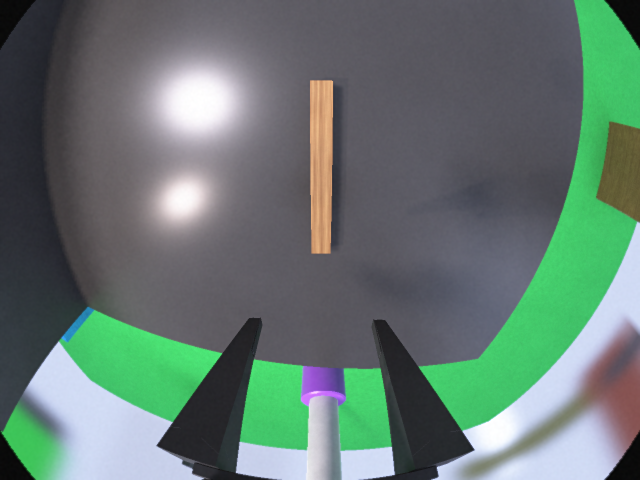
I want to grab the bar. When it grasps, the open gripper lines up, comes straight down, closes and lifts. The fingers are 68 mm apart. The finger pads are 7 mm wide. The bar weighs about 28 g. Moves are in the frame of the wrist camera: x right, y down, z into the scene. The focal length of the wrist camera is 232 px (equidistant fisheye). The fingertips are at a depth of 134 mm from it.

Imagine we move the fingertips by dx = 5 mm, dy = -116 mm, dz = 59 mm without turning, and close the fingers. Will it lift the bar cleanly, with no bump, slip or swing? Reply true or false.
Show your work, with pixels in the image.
Open fingertips: (284, 164) and (362, 166)
Their height above the table: 19 mm
Way in: clear.
Between the pads: nothing. They close 4 mm short of it.
Answer: false

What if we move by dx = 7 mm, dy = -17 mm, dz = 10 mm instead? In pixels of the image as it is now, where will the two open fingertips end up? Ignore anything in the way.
(274, 292) and (380, 293)

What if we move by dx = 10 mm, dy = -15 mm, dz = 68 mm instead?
(290, 279) and (367, 280)

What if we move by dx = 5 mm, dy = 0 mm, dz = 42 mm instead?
(280, 303) and (366, 304)

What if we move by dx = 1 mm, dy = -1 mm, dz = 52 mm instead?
(277, 299) and (360, 300)
